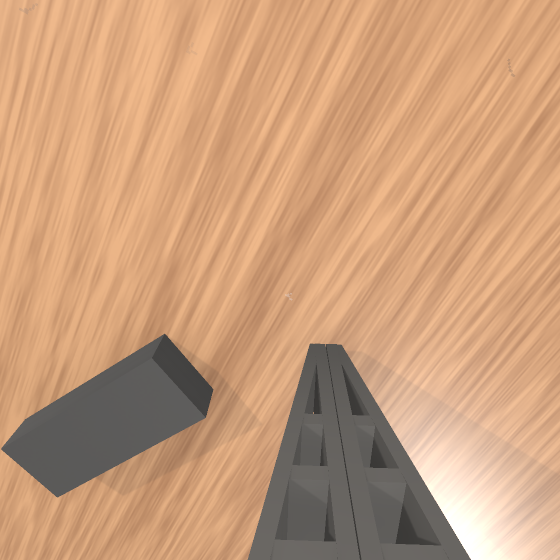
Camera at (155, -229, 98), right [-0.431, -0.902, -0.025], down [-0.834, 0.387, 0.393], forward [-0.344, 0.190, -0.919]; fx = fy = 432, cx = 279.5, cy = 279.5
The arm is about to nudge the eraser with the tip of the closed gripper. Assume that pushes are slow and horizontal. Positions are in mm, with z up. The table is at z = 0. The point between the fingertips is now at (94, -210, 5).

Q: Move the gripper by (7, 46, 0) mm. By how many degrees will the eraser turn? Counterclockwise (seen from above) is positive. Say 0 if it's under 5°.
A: 0
